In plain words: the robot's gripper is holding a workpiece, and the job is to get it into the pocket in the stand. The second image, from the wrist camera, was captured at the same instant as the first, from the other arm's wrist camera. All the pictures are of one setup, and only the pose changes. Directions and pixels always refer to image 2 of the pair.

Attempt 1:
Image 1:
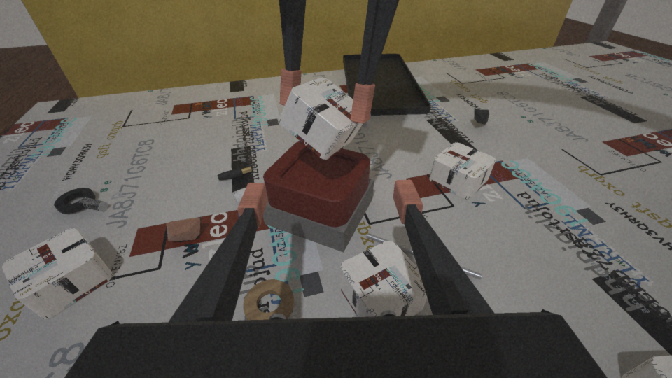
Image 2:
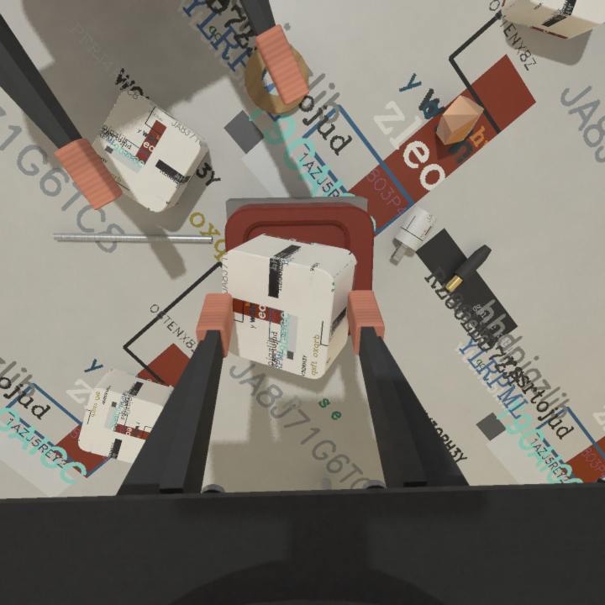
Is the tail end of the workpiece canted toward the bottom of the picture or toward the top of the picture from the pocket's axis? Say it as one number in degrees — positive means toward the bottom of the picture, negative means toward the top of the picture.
6
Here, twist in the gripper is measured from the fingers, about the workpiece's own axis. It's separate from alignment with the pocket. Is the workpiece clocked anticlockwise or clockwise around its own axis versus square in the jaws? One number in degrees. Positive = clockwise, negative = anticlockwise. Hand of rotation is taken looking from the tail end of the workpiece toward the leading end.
5
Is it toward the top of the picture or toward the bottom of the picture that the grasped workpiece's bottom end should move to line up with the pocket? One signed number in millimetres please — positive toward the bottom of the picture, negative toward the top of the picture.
0
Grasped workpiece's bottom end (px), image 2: [301, 291]

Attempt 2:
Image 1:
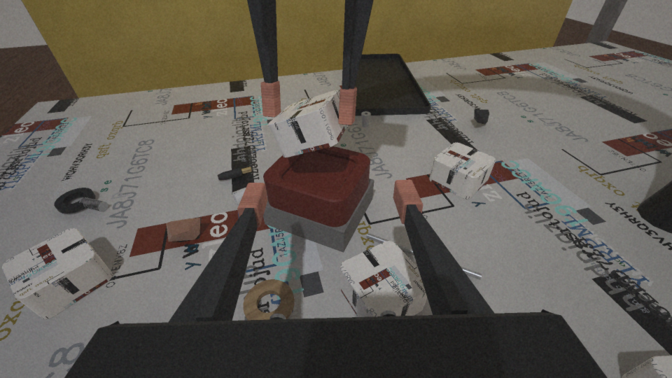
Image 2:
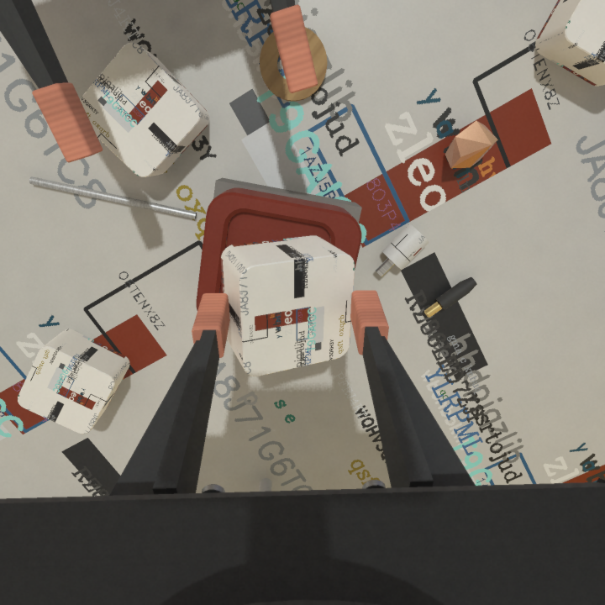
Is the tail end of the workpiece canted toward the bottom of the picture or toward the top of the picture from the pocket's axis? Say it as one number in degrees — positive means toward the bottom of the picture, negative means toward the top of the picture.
6
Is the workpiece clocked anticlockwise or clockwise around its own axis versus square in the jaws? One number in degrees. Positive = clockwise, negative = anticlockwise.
1
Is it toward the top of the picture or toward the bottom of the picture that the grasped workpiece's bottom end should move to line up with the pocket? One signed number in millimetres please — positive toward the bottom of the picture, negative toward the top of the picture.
-3
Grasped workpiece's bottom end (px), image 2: [275, 290]

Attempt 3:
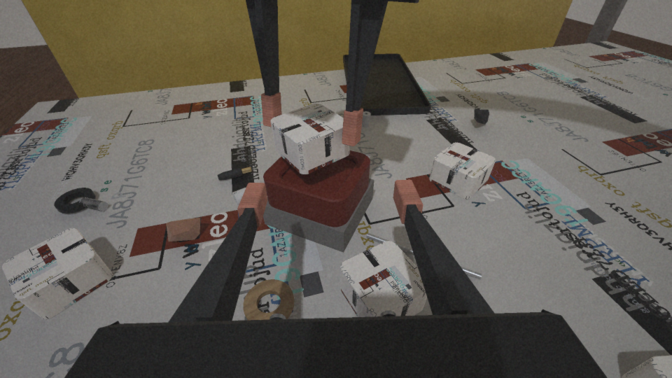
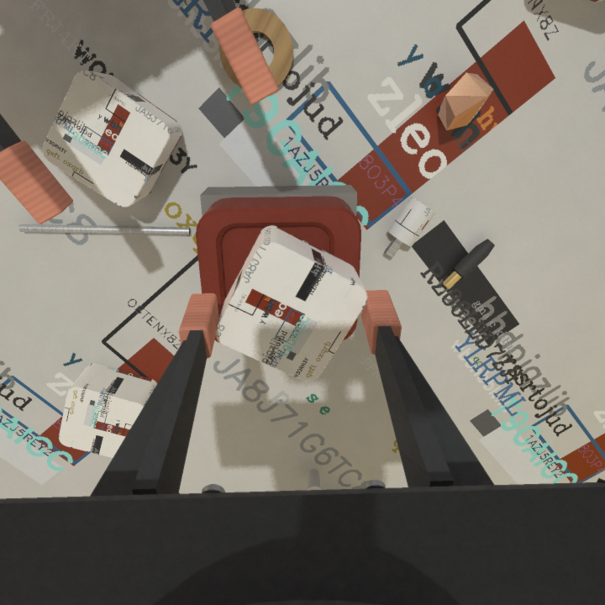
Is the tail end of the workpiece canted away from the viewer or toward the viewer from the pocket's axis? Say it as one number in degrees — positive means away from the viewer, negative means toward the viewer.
-1
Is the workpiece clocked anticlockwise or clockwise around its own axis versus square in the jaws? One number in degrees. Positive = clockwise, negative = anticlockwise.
29
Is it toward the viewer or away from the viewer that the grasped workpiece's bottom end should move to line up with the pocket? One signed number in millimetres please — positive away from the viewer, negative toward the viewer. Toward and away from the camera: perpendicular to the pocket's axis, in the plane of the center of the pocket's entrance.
0
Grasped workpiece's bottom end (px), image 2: [289, 291]
